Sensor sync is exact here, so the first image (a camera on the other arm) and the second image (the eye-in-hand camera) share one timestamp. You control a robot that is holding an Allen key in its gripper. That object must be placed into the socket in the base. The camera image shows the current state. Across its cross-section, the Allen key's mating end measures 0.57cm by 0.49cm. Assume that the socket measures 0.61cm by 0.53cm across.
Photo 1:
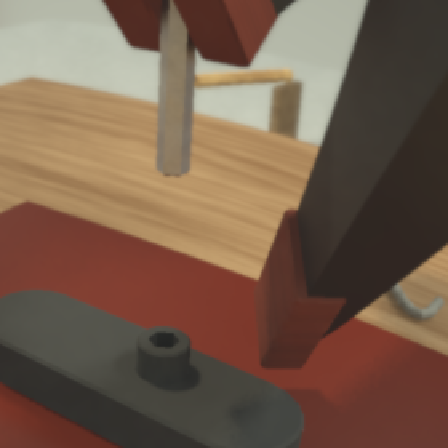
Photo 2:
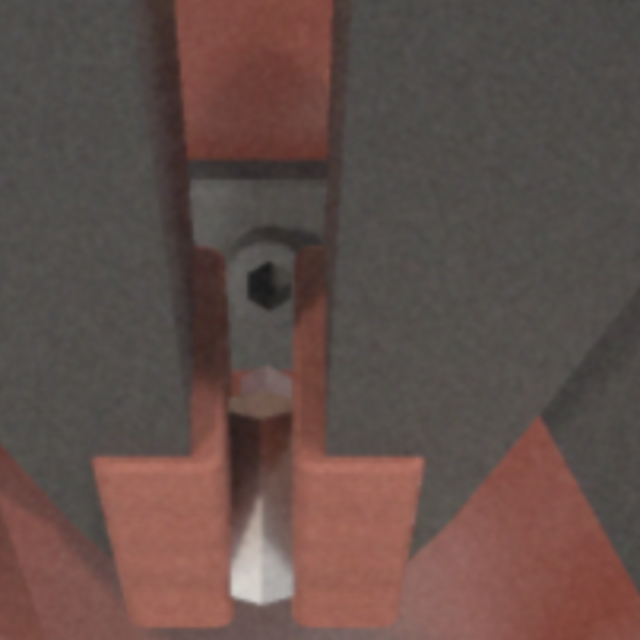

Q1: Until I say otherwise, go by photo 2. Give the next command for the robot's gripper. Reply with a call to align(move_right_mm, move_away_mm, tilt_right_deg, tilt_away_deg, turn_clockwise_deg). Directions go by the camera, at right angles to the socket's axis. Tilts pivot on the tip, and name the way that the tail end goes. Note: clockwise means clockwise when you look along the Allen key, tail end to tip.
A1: align(0.0, 0.0, 0, 0, 0)
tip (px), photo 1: [172, 171]
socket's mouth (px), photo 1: [164, 339]
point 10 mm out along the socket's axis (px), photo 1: [166, 294]
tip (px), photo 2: [266, 390]
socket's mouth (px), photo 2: [269, 286]
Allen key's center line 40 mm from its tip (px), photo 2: [261, 570]
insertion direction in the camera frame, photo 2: [0.00, -0.52, 0.85]
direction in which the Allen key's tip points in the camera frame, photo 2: [0.00, -0.52, 0.85]
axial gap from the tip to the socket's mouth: 34 mm
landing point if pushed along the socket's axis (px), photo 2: [268, 286]
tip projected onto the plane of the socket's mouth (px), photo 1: [163, 339]
